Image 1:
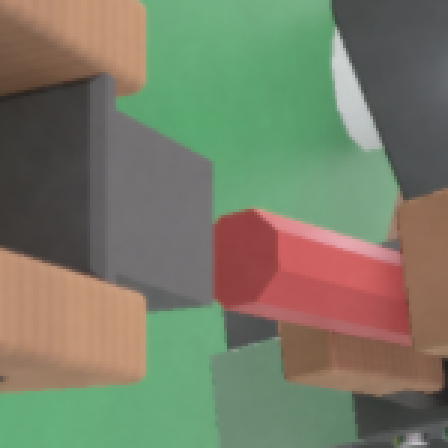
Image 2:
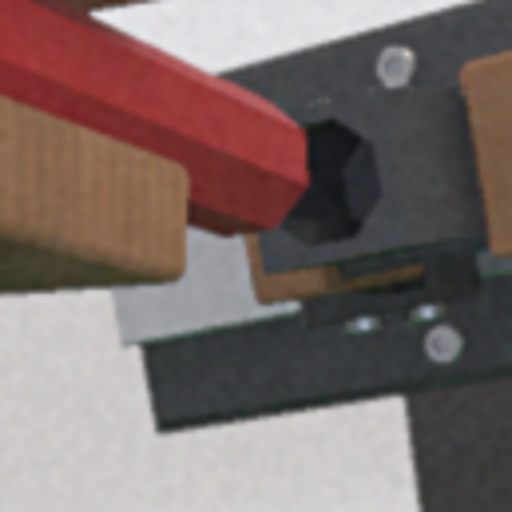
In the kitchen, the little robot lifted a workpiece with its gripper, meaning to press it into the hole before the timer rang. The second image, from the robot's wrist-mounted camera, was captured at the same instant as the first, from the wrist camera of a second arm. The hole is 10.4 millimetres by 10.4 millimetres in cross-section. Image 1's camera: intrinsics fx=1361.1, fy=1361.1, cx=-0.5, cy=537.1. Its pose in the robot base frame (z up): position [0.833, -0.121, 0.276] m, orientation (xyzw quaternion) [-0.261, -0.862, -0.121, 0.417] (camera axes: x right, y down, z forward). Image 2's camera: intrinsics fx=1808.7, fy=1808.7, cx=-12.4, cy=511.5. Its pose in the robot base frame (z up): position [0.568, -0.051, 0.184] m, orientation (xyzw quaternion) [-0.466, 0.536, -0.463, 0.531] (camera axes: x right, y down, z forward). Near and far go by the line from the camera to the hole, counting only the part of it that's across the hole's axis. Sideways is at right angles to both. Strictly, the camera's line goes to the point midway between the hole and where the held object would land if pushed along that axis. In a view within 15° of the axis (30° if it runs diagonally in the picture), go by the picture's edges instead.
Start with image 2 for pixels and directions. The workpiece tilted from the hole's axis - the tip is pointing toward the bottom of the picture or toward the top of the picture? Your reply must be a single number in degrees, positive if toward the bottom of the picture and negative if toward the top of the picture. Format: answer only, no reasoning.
+10
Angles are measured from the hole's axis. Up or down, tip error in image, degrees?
Down 10°
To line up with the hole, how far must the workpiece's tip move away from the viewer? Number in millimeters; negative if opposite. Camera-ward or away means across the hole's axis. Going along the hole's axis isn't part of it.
+1.3
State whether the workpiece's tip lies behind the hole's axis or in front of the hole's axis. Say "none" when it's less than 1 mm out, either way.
In front
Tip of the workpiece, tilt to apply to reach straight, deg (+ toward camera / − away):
-2°
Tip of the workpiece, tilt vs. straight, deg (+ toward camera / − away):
2°
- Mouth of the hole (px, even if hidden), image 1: (148, 242)
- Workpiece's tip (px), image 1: (237, 258)
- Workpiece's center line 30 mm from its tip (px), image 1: (378, 293)
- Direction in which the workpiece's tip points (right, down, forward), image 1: [-0.70, 0.00, -0.72]
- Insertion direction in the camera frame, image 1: [-0.55, 0.00, -0.83]
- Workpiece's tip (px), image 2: (245, 169)
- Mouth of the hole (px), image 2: (321, 183)
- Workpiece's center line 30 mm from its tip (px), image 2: (38, 86)
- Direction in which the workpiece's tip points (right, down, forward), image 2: [0.55, 0.02, 0.83]
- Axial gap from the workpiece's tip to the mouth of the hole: 18.8 mm
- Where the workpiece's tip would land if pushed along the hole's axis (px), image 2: (335, 168)
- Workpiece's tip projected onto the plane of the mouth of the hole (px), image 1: (157, 224)
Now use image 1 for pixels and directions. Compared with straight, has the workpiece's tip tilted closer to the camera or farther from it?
Farther from the camera.
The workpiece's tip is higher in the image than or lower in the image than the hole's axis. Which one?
Higher
